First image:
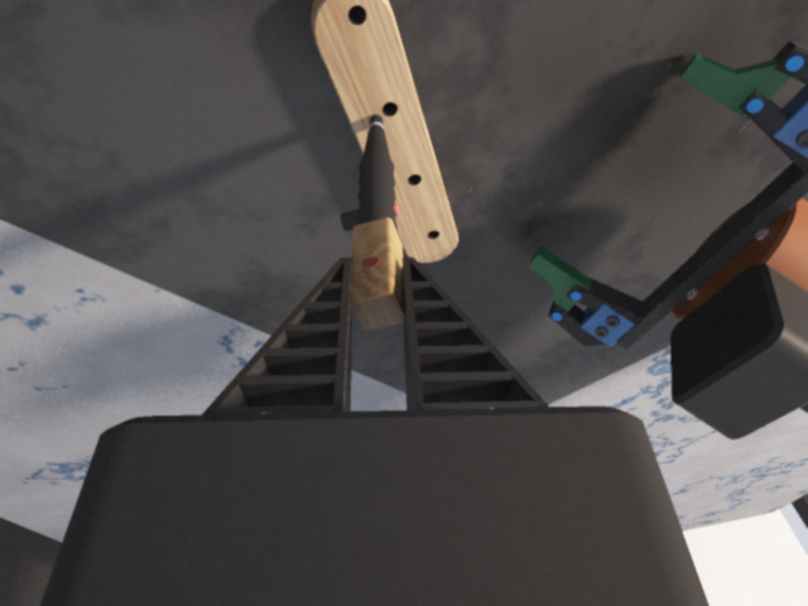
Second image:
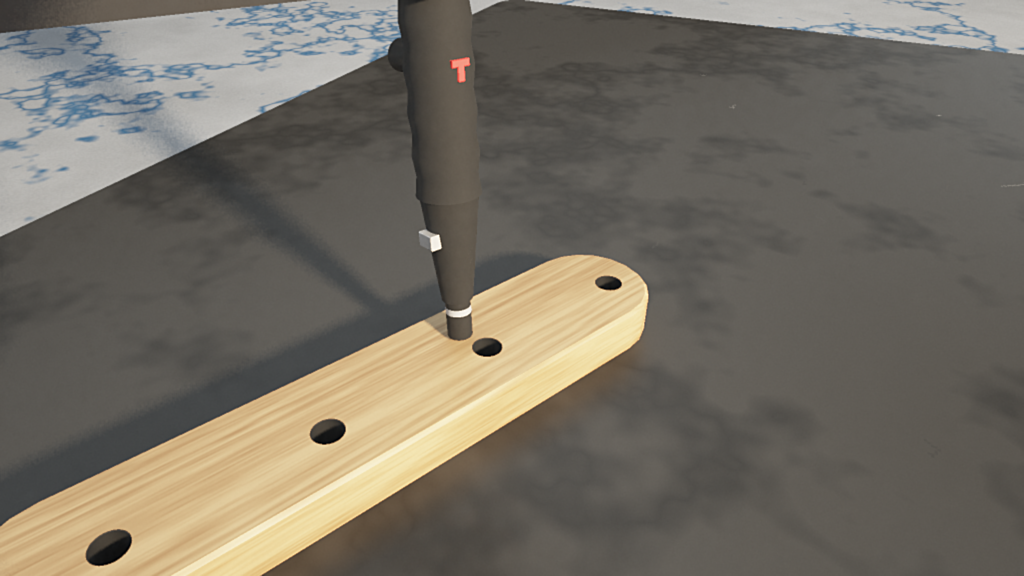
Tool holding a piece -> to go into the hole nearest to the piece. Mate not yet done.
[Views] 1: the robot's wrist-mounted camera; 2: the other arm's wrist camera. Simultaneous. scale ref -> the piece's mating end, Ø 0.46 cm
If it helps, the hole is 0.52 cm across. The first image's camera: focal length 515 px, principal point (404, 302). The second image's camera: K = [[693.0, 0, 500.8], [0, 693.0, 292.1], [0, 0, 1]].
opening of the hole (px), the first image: (390, 109)
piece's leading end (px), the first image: (376, 120)
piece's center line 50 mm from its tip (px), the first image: (377, 219)
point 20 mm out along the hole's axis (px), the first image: (399, 144)
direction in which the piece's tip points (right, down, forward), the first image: [-0.04, -0.78, 0.63]
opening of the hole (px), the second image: (487, 347)
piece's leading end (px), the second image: (460, 334)
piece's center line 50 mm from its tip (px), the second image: (437, 43)
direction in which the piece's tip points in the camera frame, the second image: [0.04, 0.88, 0.47]
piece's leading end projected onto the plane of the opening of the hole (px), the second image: (460, 336)
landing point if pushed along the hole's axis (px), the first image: (376, 119)
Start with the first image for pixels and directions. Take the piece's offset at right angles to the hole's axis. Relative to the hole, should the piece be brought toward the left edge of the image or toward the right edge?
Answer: It should be brought toward the right edge.
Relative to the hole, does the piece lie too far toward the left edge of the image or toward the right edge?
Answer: It lies too far toward the left edge.
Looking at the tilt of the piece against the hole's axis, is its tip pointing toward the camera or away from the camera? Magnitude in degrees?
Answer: away, 2°
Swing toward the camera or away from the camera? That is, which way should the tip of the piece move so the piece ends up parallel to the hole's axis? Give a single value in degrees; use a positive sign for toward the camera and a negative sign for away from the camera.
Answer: 2
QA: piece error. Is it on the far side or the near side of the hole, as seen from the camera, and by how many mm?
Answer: Far side, 2.2 mm
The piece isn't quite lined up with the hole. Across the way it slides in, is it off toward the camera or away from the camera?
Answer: away
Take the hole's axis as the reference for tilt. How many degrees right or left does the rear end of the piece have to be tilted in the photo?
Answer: 7° right.
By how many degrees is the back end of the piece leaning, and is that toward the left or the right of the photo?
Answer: 7°, toward the left.
